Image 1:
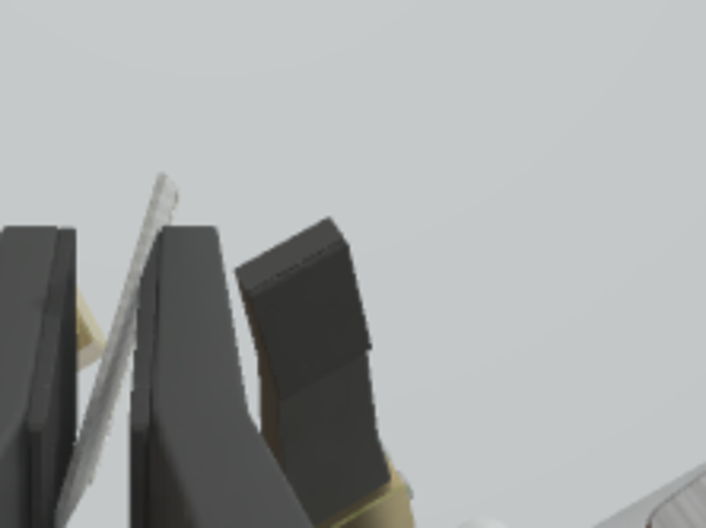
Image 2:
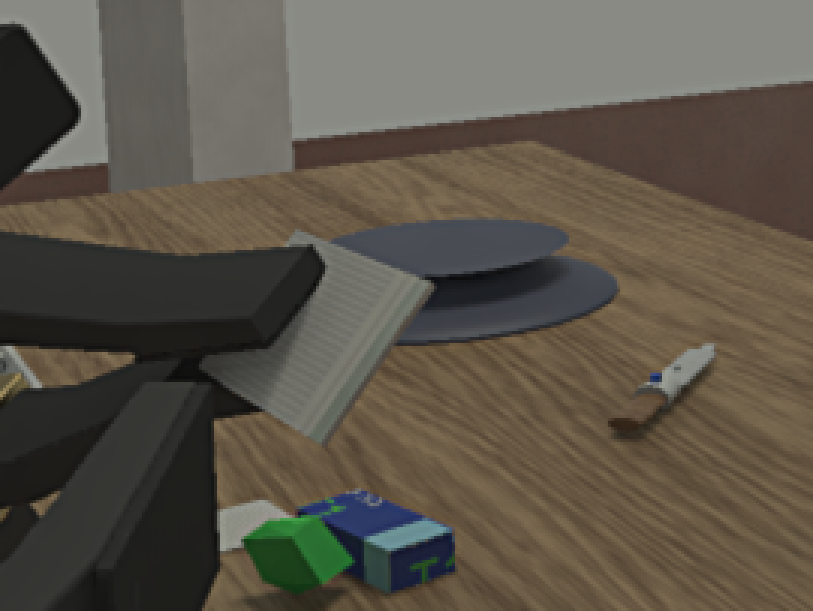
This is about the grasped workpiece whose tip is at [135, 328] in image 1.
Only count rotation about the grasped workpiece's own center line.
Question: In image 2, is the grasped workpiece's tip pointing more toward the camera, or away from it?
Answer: toward
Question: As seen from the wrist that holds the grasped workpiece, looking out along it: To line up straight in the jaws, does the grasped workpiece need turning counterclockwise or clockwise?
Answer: counterclockwise
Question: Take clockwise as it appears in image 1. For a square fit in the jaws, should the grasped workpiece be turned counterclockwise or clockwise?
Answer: counterclockwise
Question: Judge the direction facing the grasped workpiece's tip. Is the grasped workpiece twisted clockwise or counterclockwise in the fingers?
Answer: counterclockwise
